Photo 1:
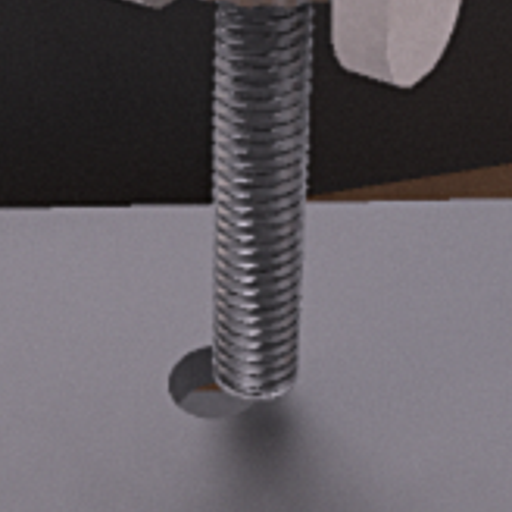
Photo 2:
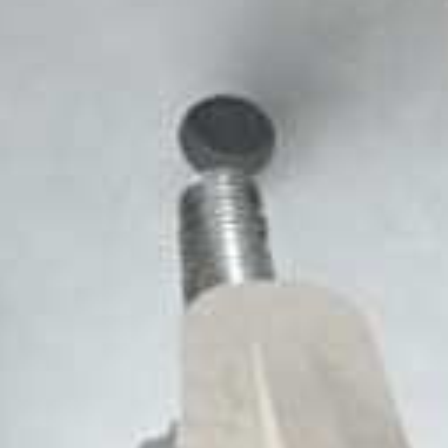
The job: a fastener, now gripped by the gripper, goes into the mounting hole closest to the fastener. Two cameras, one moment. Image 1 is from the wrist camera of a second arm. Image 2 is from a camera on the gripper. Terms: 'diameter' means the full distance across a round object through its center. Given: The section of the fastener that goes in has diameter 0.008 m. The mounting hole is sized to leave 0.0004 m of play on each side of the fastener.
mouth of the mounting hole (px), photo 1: (215, 381)
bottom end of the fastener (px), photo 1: (255, 375)
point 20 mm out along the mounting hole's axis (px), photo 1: (197, 225)
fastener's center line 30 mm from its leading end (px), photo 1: (262, 83)
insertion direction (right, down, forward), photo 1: [0.12, 0.80, 0.59]
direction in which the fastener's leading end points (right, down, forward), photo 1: [0.03, 0.89, 0.45]
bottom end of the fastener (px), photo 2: (219, 205)
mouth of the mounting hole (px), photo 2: (226, 139)
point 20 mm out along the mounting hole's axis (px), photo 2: (193, 258)
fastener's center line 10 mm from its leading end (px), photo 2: (226, 263)
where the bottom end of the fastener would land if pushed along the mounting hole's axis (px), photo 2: (224, 185)
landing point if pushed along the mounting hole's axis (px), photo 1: (257, 401)
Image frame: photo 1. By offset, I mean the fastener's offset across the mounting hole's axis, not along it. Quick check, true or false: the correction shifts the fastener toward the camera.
False
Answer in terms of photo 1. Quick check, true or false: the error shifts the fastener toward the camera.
True
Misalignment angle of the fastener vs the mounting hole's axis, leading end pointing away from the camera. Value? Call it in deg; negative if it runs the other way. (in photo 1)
-10
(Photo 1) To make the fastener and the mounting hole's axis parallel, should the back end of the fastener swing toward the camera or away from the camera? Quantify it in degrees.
toward, 10°
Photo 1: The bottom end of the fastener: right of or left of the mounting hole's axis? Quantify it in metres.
right, 0.0037 m
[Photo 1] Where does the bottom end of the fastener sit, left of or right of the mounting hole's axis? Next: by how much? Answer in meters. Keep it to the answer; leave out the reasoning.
right, 0.0037 m
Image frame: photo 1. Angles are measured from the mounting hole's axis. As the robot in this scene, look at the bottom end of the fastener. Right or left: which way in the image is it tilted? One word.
left
